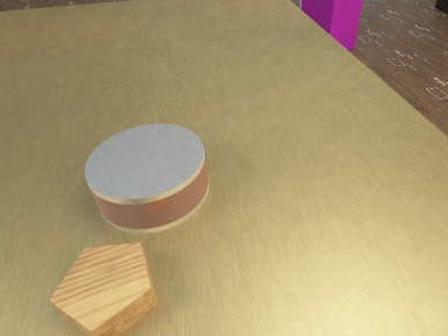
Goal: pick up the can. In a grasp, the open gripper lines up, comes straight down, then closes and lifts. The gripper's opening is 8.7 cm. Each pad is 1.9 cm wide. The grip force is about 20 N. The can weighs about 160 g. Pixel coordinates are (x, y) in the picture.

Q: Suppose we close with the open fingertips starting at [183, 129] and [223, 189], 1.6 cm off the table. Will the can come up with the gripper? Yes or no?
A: No
